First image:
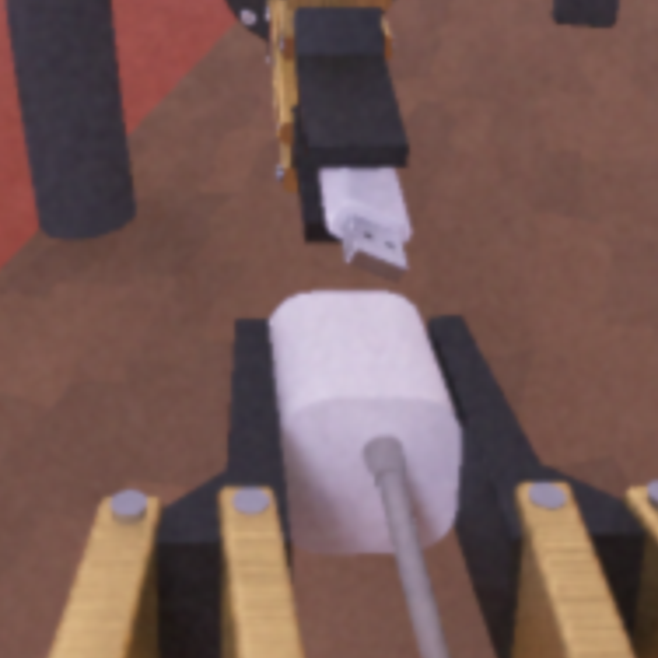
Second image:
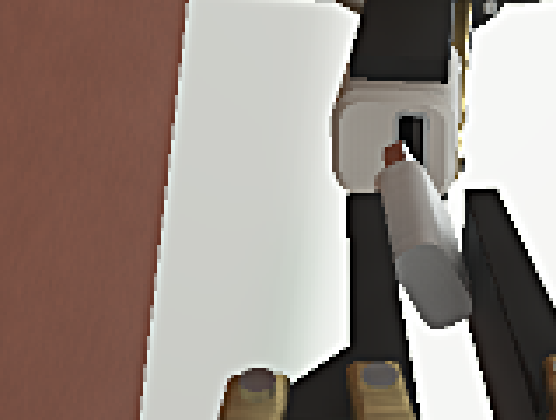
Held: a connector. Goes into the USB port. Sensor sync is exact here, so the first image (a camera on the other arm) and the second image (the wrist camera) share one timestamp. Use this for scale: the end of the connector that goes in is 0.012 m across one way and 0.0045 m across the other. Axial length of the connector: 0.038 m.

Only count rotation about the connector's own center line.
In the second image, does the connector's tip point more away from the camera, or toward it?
away
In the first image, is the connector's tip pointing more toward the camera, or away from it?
toward
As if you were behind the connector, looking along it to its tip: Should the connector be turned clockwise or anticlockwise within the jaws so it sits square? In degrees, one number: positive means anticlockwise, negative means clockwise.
-28
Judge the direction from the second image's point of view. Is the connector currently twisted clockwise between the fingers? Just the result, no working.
no
